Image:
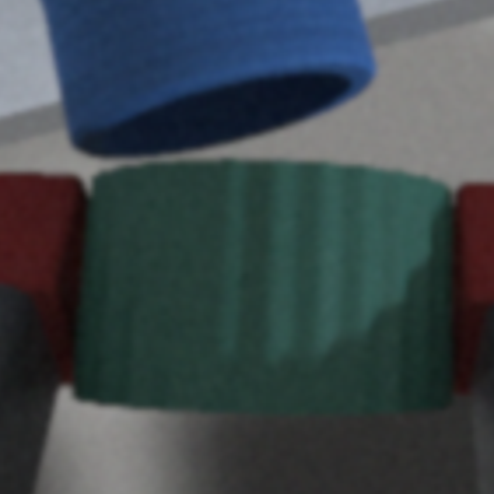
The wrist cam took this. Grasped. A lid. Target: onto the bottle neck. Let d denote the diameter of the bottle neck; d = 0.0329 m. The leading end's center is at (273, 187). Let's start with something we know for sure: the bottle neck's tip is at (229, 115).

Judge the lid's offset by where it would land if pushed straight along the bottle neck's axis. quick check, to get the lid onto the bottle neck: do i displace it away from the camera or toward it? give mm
toward the camera, 7 mm

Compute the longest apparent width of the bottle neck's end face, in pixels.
302 px

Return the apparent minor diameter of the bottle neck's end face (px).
64 px

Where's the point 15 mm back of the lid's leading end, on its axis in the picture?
(267, 328)

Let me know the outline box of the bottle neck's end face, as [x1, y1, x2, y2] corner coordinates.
[78, 63, 372, 159]

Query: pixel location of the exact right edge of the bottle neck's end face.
(372, 79)

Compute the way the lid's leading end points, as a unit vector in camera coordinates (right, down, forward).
[0.02, -0.96, 0.28]

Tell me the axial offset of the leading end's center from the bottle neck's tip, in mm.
8 mm

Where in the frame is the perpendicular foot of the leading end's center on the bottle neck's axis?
(246, 185)

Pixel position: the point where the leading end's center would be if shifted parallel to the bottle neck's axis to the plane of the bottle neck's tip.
(256, 121)

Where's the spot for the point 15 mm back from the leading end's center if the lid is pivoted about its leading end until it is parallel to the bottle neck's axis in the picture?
(306, 324)
